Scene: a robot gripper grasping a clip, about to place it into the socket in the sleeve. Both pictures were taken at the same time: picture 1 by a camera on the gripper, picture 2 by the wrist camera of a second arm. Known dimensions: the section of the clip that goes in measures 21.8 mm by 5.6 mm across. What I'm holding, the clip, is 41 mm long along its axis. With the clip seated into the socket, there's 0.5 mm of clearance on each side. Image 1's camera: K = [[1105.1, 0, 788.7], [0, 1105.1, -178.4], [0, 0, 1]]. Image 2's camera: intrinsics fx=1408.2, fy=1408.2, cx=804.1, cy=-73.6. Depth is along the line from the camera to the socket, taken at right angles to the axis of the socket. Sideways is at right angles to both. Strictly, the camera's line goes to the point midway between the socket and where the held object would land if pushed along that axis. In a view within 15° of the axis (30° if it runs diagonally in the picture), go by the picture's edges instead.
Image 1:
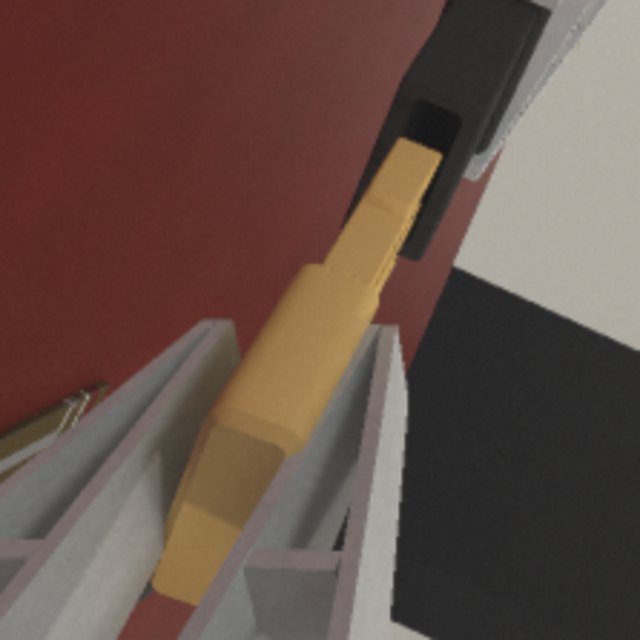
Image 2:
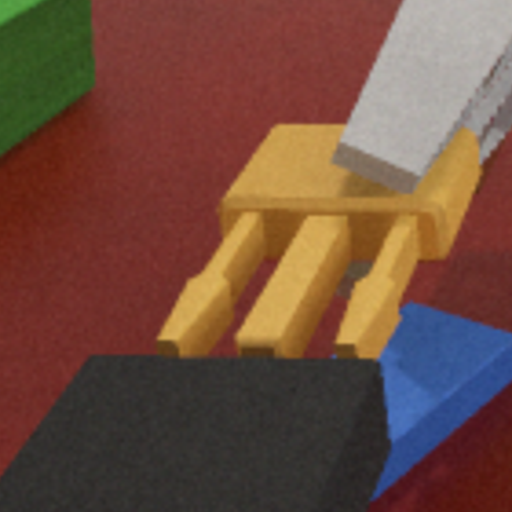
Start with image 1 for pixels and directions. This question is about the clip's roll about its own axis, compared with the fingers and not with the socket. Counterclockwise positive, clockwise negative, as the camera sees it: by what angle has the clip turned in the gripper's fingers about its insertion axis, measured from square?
-25.8°
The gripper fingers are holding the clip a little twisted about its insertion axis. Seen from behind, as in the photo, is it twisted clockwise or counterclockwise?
Clockwise
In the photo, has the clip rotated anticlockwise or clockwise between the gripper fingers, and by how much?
It has rotated 25.8° clockwise between the fingers.
